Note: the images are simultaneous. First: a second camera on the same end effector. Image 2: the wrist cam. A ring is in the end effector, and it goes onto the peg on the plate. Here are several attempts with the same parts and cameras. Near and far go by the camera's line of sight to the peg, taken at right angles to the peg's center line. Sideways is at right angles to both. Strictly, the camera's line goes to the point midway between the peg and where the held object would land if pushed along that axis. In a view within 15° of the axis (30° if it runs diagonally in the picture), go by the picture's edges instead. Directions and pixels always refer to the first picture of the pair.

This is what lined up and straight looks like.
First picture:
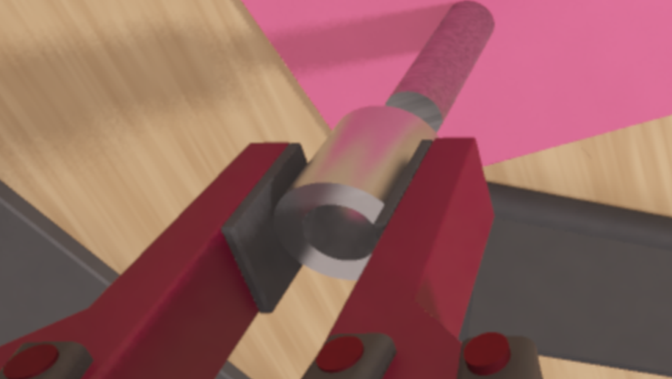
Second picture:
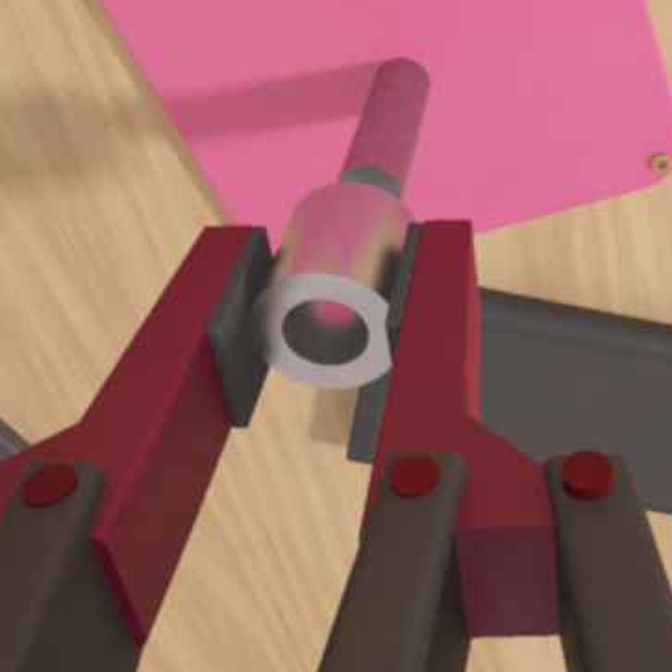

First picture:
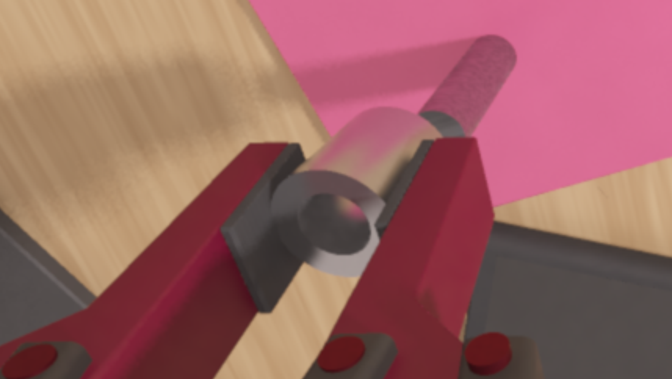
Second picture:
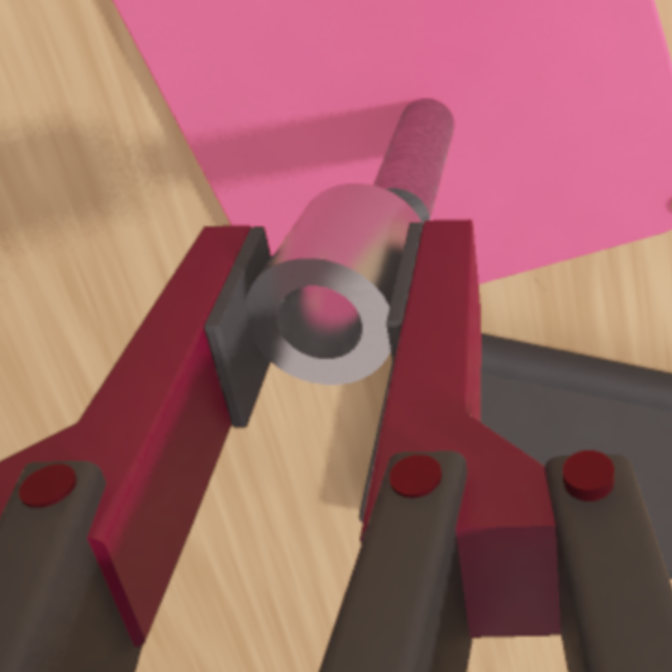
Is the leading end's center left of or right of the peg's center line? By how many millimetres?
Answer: Left, 3.2 mm

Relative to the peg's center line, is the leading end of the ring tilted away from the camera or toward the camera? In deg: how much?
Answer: Toward, 3°

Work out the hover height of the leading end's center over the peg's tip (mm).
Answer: 9.9 mm

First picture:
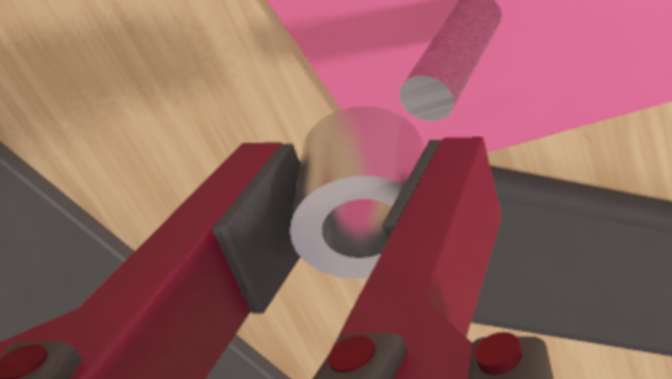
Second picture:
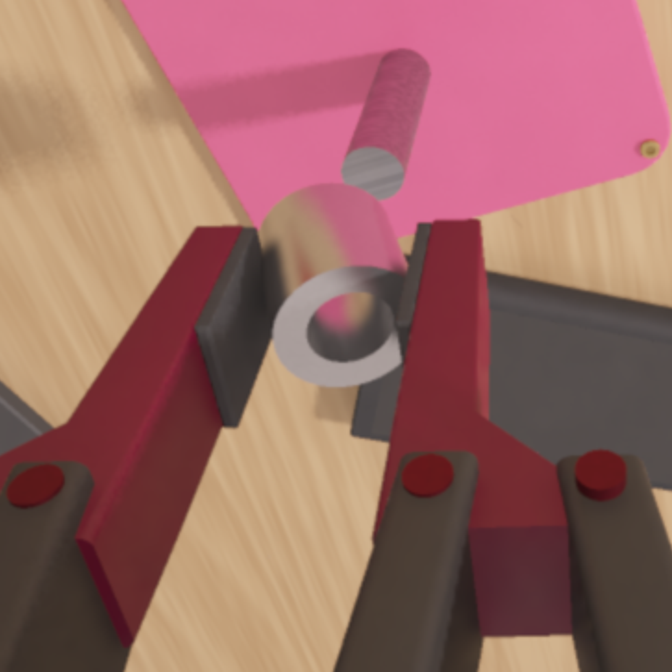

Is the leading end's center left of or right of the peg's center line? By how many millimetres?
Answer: Left, 3.7 mm

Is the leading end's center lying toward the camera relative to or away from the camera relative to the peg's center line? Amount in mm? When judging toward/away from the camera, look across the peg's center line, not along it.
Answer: Toward, 0.3 mm

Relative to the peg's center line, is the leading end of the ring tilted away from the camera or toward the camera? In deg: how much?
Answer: Away, 13°

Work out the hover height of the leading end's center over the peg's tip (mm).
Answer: 21.2 mm

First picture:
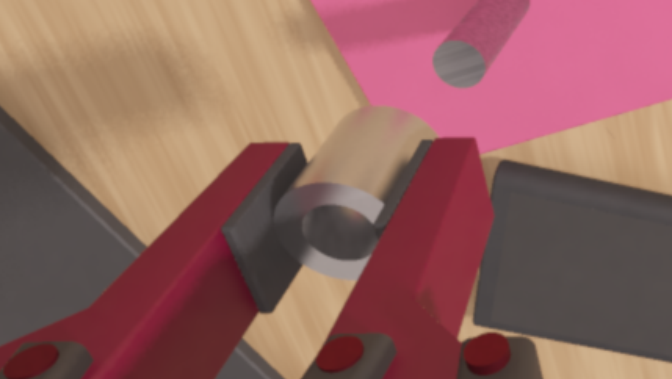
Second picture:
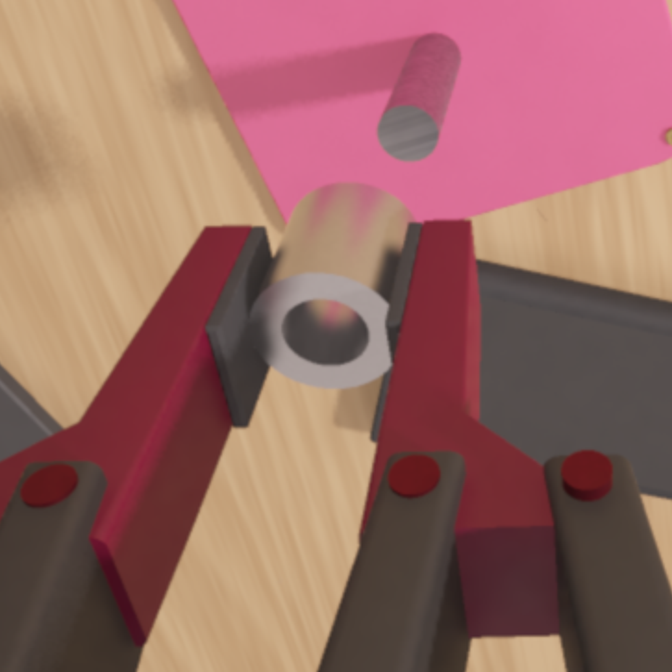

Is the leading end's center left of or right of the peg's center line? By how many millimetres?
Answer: Left, 0.2 mm

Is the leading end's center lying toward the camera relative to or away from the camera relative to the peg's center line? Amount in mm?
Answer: Away, 5.4 mm

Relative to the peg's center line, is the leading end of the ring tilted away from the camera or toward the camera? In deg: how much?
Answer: Toward, 4°

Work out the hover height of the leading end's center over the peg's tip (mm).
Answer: 26.2 mm

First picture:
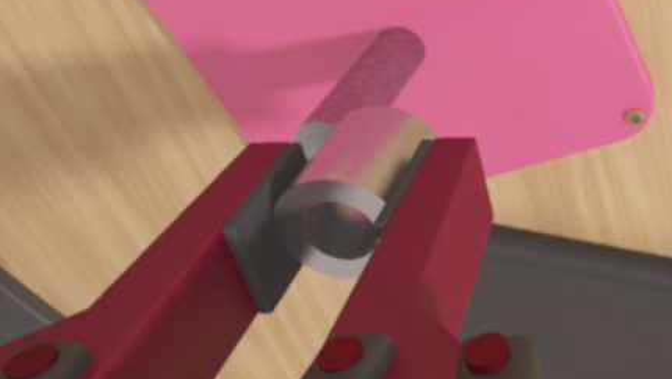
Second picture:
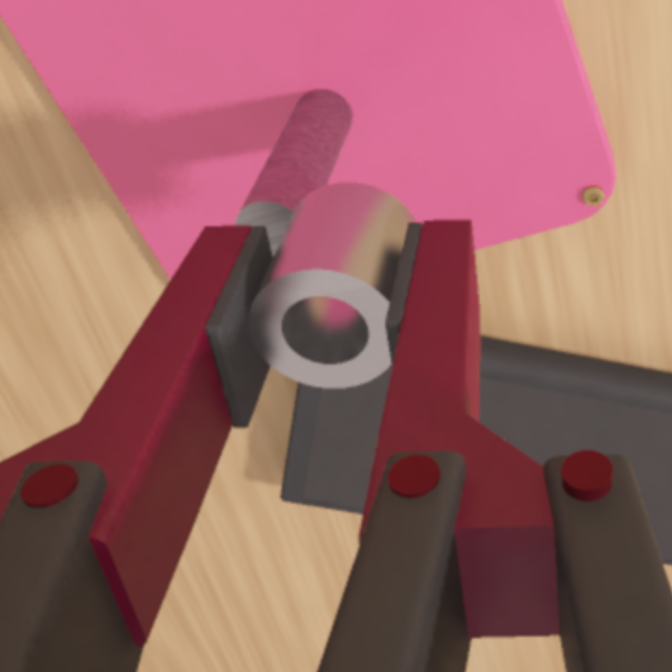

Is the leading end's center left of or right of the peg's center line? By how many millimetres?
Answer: Right, 9.0 mm

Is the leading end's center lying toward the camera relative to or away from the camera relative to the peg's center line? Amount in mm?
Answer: Toward, 9.6 mm

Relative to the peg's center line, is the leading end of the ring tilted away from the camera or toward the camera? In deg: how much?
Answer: 0°

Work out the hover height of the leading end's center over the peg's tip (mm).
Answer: 4.3 mm

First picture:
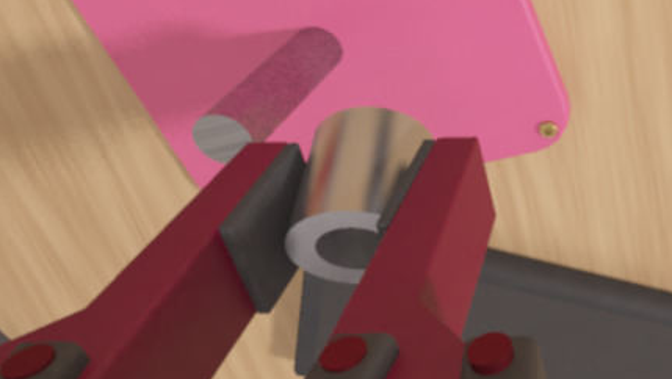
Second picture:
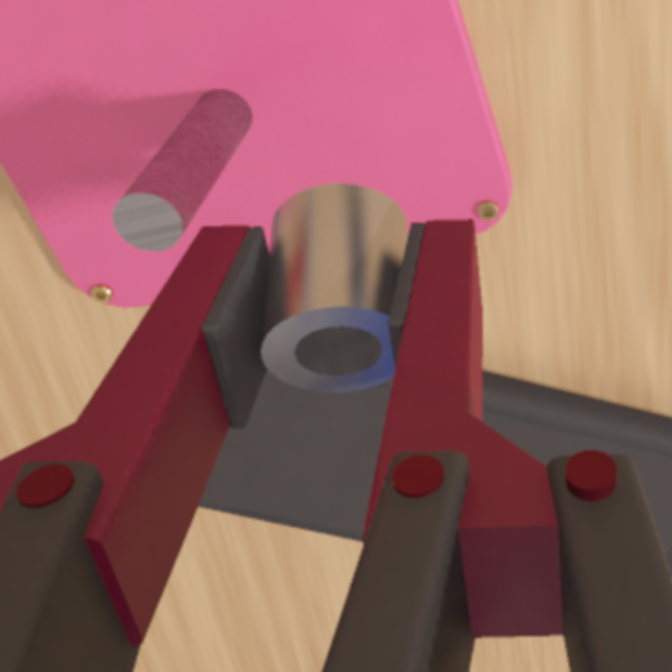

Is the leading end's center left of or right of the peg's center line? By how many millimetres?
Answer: Right, 18.2 mm

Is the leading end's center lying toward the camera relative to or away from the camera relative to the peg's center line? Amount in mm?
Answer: Toward, 23.5 mm

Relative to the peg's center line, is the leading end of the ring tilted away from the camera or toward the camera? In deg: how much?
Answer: Toward, 7°

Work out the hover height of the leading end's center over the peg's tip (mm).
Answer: 7.5 mm
